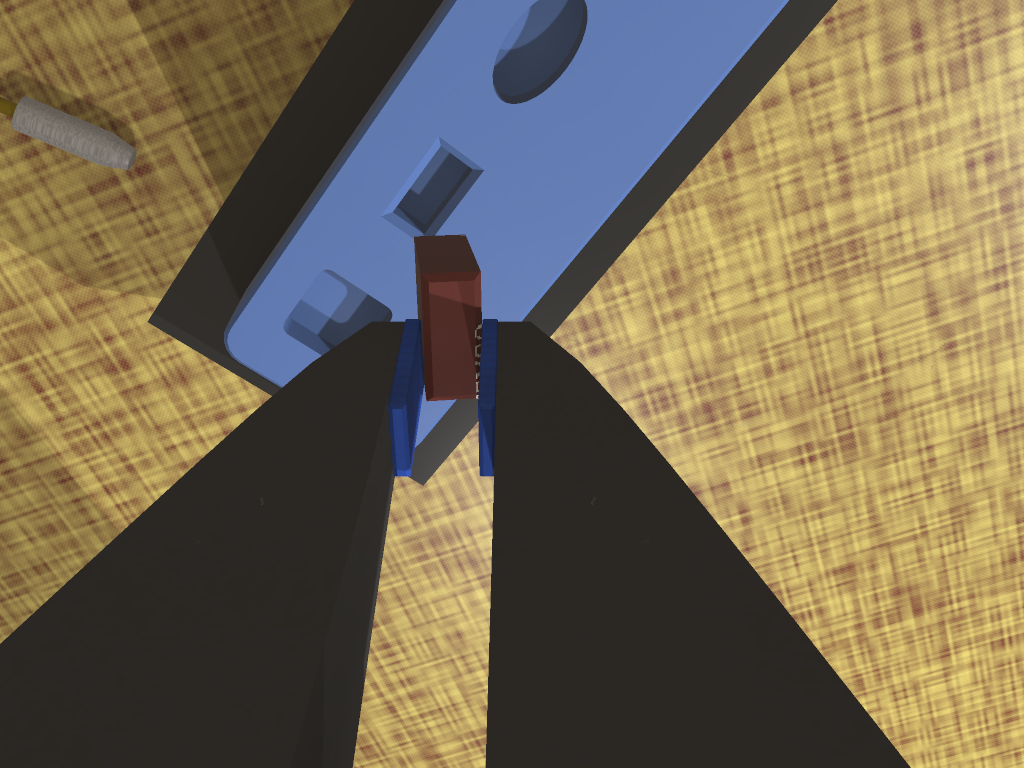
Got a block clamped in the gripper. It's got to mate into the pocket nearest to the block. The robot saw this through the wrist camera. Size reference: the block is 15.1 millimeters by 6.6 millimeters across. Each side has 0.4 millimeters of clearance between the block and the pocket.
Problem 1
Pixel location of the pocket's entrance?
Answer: (432, 193)

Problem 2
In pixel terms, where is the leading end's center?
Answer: (441, 290)

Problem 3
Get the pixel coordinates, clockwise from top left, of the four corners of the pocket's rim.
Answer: (440, 147), (472, 171), (423, 236), (392, 214)

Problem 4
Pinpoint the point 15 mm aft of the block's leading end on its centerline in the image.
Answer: (449, 324)

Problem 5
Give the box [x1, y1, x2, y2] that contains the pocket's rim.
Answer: [392, 147, 472, 236]

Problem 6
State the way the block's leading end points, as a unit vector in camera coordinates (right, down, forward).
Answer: [-0.13, -0.36, 0.92]

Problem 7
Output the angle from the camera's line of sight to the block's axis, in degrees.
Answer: 15.6

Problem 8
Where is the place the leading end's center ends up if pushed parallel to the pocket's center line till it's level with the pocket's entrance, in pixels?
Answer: (448, 172)

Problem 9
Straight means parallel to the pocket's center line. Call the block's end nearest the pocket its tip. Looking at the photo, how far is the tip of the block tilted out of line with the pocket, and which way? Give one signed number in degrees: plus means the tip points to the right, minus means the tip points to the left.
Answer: -4.3°

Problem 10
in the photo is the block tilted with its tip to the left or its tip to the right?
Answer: left

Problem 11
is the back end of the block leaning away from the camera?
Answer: no

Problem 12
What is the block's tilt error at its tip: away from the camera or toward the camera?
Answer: The tip is off by 7.6° away from the camera.

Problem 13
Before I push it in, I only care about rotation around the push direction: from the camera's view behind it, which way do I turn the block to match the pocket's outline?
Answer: Clockwise

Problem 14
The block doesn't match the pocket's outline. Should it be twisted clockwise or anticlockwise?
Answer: clockwise

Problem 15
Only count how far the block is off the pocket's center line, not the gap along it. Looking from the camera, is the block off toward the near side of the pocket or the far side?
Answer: Near side

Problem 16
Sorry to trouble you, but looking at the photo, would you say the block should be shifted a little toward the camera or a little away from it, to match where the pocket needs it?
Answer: away
